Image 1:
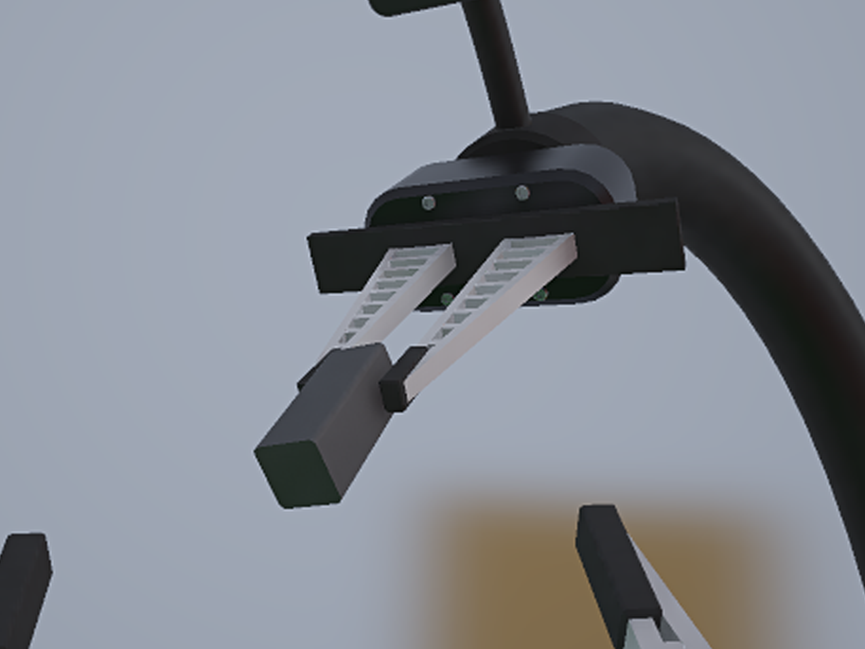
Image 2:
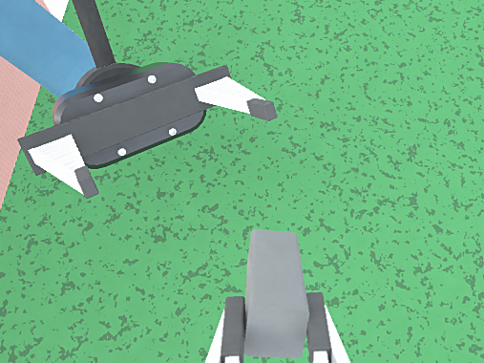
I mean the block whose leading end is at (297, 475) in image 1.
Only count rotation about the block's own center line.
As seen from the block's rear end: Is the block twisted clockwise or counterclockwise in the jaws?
Clockwise
